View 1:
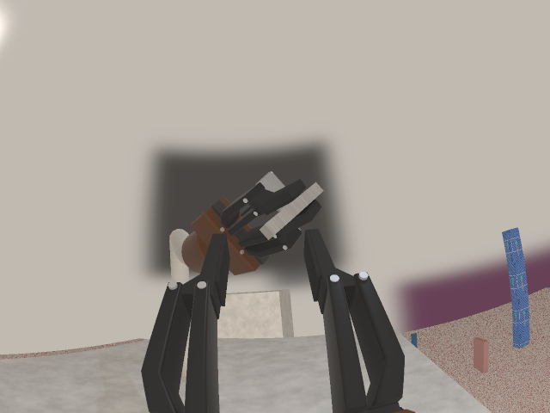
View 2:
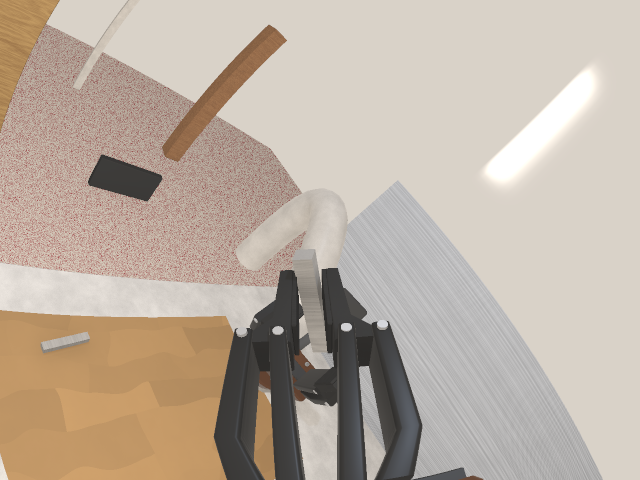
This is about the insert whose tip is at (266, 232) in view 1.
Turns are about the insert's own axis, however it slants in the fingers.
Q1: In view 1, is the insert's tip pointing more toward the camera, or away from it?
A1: Toward
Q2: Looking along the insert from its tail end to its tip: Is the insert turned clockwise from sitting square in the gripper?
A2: Yes
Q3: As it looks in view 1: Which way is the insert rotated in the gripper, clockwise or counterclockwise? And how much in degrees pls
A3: Counterclockwise, 11.7°
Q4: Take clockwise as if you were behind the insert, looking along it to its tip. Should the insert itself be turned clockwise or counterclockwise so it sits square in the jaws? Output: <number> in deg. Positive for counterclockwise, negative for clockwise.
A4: 11.7
